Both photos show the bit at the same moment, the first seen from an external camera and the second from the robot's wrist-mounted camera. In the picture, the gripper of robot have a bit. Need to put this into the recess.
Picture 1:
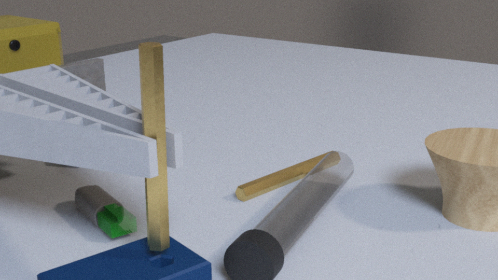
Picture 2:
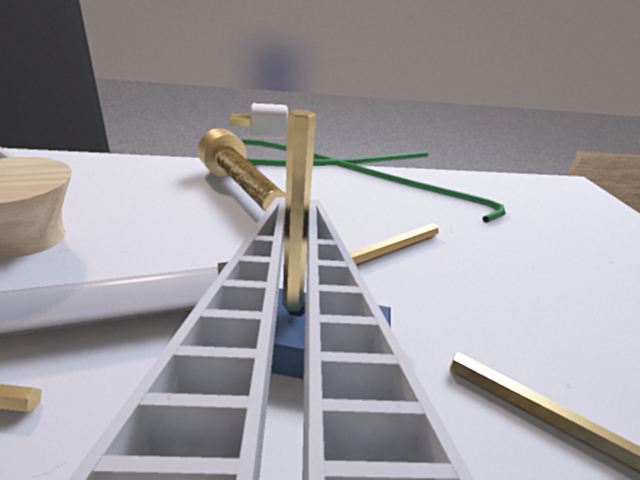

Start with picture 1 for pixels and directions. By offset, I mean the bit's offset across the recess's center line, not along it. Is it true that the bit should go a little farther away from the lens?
No
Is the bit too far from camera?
Yes
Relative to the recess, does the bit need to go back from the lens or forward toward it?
Forward toward the lens, 3.1 mm.
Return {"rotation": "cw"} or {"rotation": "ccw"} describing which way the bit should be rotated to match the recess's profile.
{"rotation": "cw"}
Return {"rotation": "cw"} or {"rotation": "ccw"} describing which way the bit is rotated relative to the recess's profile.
{"rotation": "ccw"}
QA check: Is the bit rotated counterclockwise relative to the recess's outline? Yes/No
Yes
